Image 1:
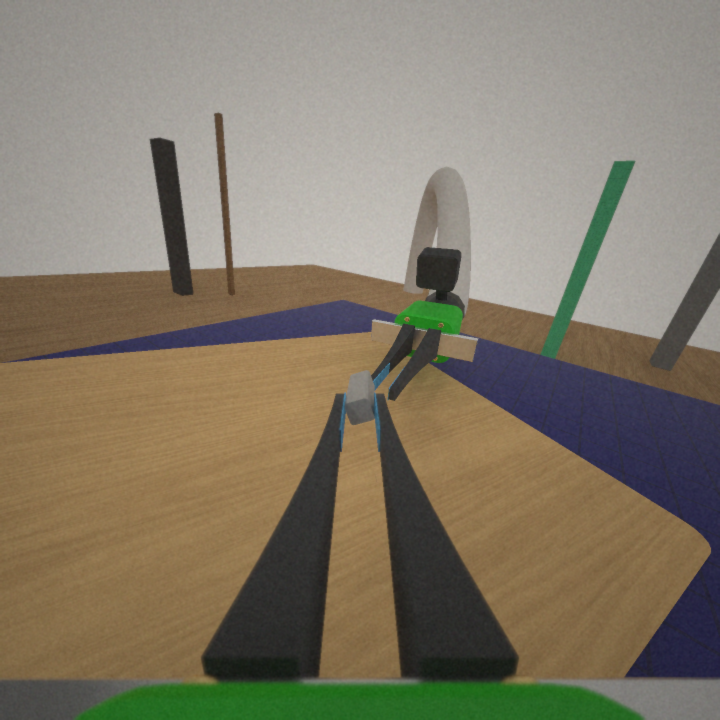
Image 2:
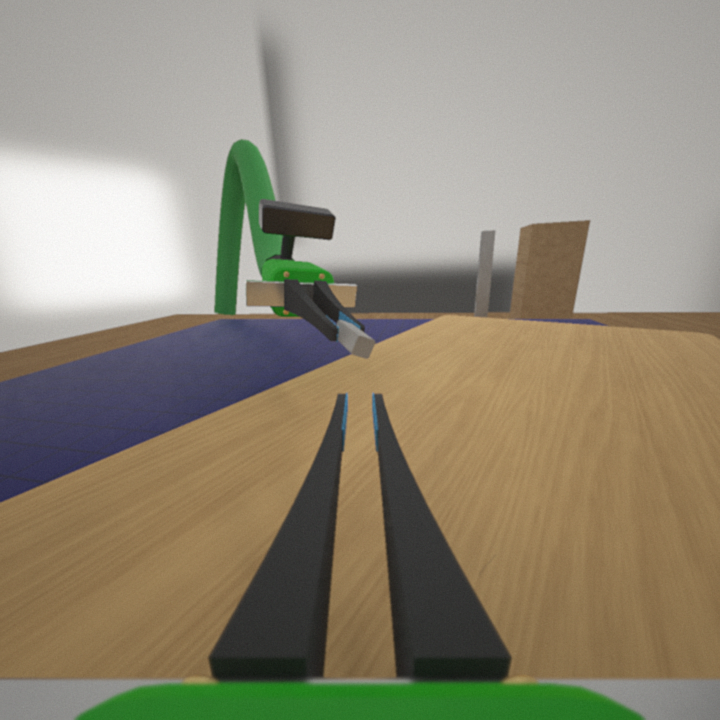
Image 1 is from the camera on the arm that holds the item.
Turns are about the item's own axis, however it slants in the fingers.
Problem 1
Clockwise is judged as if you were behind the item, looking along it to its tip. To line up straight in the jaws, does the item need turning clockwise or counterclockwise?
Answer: Clockwise
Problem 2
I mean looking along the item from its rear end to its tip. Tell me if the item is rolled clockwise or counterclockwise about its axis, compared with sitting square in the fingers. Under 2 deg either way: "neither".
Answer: Counterclockwise
